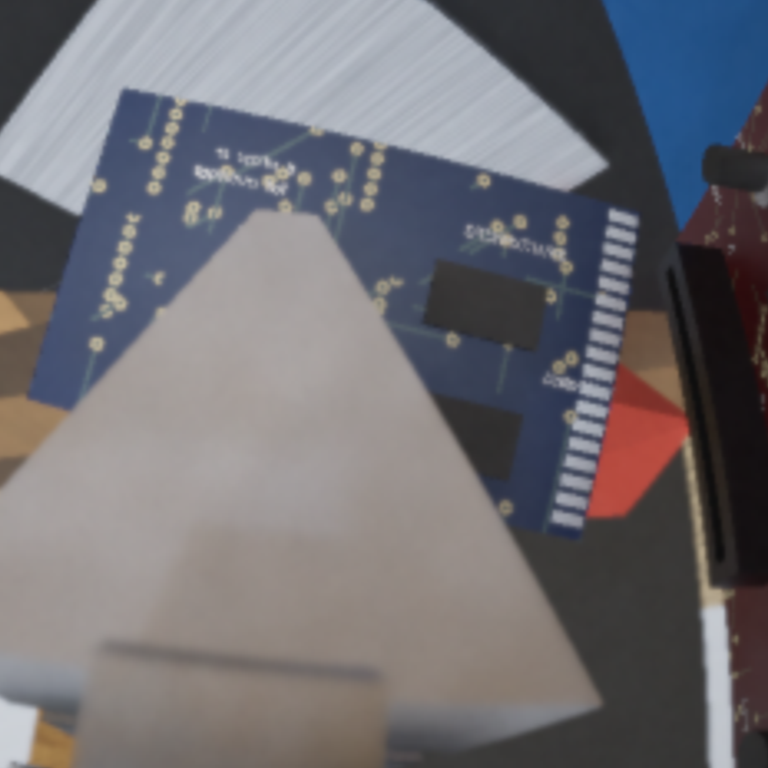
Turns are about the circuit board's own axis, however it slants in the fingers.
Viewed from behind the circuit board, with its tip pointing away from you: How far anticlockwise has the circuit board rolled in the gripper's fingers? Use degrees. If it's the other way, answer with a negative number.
-24.2
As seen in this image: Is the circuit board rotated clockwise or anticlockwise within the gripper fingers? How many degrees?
clockwise, 24.2°
